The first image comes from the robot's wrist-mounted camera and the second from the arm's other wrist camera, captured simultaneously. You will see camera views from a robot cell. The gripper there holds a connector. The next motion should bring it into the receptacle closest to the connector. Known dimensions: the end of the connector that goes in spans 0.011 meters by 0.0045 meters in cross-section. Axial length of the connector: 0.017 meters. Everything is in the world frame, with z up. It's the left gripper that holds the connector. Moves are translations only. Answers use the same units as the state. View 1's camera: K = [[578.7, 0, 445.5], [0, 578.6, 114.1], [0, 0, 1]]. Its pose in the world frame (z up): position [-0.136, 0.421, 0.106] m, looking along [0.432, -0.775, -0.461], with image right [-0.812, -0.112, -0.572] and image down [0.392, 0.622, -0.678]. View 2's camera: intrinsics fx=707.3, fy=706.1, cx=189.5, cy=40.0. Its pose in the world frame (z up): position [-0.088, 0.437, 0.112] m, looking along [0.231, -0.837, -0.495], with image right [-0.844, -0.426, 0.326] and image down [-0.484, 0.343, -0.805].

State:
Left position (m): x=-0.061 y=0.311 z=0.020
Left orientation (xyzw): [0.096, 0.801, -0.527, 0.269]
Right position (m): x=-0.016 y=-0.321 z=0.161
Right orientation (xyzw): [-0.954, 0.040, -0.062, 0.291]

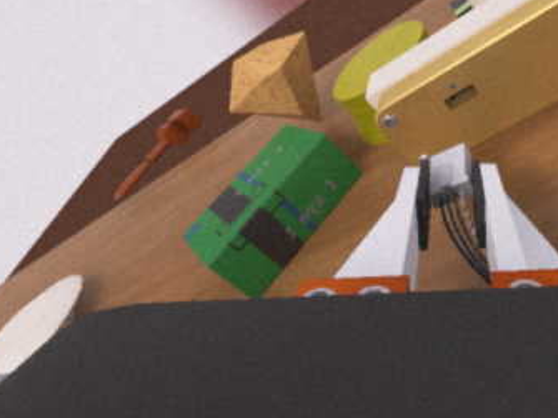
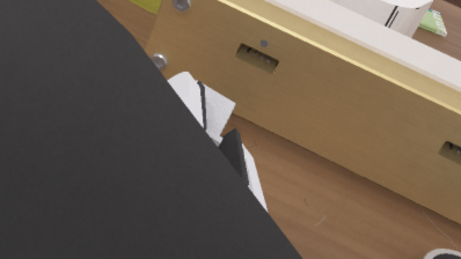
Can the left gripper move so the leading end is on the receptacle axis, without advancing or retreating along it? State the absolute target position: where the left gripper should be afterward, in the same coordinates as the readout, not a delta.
x=-0.066 y=0.310 z=0.021
